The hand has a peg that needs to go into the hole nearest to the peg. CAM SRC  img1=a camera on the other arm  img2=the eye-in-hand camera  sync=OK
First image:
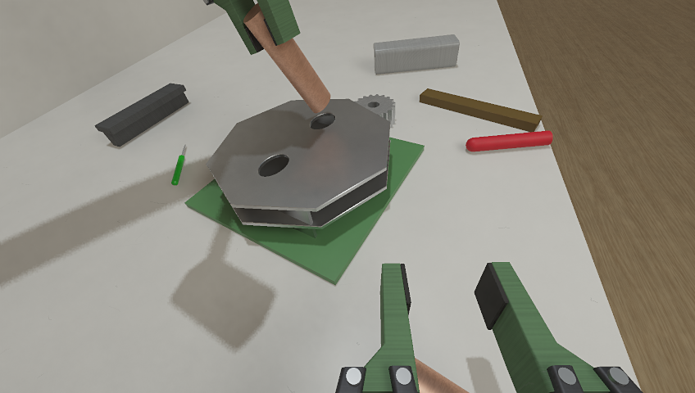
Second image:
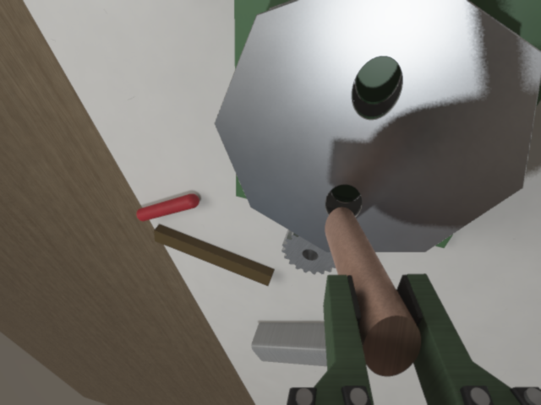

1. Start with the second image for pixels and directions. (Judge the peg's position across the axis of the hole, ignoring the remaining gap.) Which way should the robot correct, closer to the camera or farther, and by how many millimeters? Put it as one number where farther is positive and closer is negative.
-5 mm

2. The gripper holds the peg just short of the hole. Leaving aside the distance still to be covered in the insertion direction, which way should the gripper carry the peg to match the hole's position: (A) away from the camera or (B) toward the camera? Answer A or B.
B

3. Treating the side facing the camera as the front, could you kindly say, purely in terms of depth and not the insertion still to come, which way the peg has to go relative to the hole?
Toward the front

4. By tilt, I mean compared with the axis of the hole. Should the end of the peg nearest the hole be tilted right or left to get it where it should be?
right

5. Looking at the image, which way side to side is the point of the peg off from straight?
Left

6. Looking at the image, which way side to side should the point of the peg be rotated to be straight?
Right

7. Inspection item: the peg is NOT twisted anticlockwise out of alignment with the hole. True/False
False

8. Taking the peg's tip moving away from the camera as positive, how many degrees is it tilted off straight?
18.4°

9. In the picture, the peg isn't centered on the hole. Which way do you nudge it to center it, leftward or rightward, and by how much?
Leftward, 1 mm

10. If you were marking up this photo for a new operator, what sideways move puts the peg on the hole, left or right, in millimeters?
Left, 1 mm

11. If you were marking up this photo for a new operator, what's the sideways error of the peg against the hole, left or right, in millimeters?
Right, 1 mm
